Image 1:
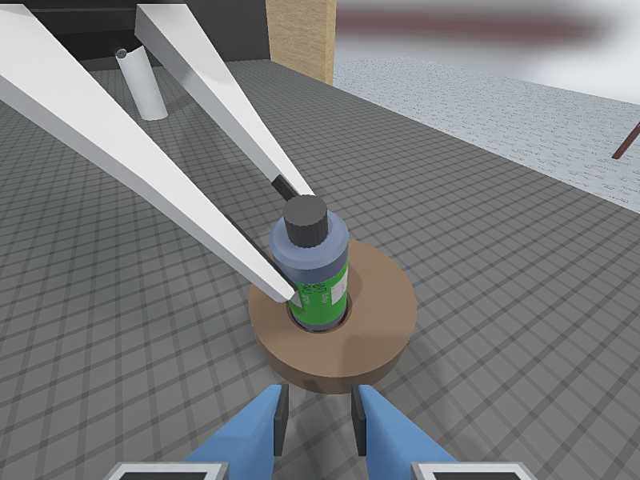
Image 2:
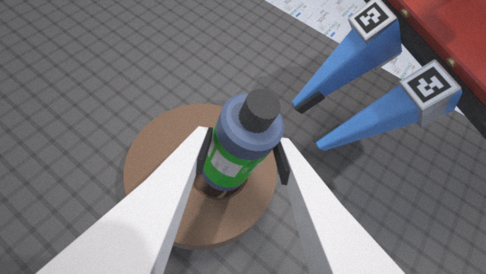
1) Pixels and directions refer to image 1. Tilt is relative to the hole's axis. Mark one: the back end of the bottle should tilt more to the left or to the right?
right
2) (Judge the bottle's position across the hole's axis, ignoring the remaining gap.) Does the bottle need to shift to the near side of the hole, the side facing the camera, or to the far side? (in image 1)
far
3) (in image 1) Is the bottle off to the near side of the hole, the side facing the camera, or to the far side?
near
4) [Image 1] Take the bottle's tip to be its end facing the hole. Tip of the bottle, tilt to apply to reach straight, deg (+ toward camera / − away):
9°
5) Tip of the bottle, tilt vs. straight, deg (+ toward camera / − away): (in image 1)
-9°
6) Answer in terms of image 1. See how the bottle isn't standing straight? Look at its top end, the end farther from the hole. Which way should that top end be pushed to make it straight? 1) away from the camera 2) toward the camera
1
